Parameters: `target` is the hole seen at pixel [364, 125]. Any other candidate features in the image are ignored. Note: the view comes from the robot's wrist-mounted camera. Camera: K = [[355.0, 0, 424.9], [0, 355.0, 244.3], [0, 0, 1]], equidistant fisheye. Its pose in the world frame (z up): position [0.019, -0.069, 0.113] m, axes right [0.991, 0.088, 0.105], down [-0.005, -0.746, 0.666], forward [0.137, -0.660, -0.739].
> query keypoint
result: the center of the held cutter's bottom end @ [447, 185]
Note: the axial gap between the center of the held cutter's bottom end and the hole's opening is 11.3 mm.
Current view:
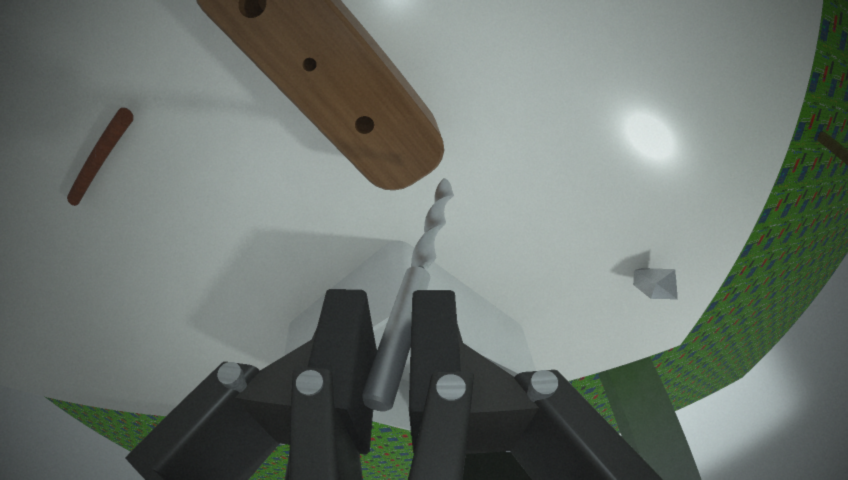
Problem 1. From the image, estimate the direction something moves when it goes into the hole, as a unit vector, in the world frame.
[0.00, 0.00, -1.00]
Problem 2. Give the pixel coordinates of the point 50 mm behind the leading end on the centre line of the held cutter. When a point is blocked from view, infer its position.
[413, 287]
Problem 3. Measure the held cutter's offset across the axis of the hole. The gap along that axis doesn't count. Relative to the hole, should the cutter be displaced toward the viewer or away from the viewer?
Toward the viewer
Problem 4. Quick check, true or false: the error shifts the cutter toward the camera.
False
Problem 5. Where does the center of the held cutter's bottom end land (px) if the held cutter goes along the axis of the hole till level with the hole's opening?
[442, 169]
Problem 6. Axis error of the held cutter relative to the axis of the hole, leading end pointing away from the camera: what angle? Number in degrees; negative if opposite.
4
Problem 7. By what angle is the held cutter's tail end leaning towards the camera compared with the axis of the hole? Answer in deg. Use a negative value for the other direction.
4
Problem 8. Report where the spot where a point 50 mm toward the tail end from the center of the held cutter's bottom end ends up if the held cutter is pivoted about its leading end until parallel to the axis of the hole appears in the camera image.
[477, 295]
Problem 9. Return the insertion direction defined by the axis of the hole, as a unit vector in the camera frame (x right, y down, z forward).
[-0.11, -0.67, 0.74]
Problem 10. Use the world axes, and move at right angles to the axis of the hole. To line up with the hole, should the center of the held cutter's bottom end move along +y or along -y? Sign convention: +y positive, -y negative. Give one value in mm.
18
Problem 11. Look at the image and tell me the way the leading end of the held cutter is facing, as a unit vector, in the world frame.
[0.31, -0.01, -0.95]
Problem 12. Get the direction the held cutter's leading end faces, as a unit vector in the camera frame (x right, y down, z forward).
[0.21, -0.63, 0.75]
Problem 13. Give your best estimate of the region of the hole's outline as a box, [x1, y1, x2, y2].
[354, 116, 374, 133]
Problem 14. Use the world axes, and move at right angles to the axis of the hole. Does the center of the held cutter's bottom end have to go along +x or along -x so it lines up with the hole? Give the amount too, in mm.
-x, 29 mm
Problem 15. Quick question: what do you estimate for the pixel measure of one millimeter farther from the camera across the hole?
2.6
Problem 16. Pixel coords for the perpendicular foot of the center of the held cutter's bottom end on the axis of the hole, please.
[363, 138]
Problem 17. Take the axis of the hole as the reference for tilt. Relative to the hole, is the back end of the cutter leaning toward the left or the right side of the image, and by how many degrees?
Toward the left side, 18 degrees
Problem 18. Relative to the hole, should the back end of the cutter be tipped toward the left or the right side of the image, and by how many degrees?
Toward the right side, 18 degrees
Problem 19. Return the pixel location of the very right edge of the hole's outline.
[374, 123]
